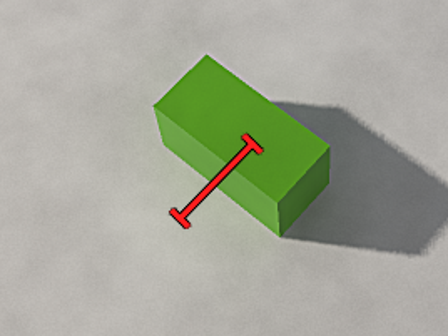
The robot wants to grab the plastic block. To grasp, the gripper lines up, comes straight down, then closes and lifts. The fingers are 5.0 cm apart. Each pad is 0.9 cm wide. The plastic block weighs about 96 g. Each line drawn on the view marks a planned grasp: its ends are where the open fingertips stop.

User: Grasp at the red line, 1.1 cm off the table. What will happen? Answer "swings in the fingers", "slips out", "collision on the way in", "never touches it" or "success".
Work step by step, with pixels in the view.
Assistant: Open fingertips: [179, 218] and [252, 143]
Way in: a finger hits the plastic block at [256, 119].
Answer: collision on the way in
